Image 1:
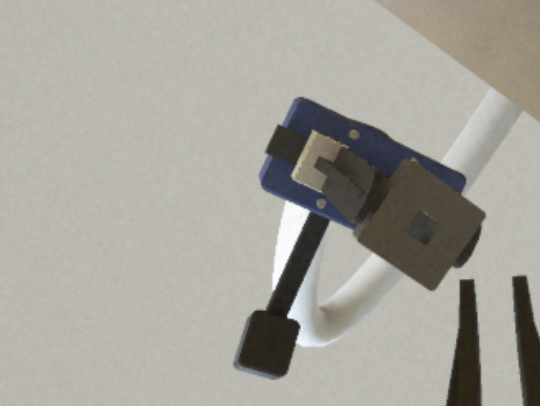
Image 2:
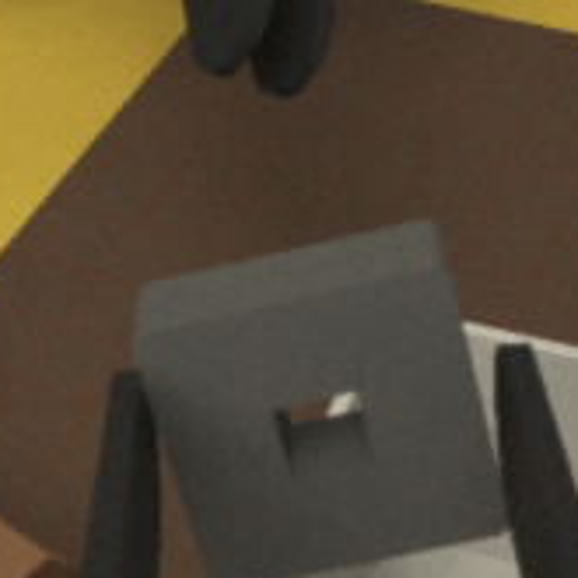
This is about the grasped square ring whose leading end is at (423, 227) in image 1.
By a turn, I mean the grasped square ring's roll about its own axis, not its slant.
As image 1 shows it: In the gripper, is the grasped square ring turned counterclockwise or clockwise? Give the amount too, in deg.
clockwise, 10°

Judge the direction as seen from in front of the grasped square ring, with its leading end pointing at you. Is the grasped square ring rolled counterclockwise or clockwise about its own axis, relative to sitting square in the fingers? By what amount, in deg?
clockwise, 10°
